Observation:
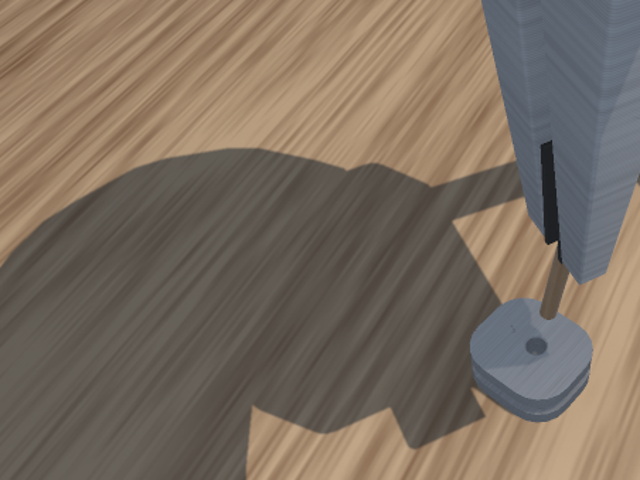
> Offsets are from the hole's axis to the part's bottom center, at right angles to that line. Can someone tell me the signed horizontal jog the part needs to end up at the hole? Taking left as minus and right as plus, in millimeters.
-2.7 mm
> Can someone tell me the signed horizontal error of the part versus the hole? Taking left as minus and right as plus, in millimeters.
+2.7 mm
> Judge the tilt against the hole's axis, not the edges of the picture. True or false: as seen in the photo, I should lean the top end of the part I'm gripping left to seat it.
True
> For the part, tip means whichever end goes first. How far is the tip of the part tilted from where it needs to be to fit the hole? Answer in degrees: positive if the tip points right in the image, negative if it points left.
-8°
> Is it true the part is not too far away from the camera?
No
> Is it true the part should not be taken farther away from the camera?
Yes
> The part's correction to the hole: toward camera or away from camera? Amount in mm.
Toward camera, 1.1 mm.
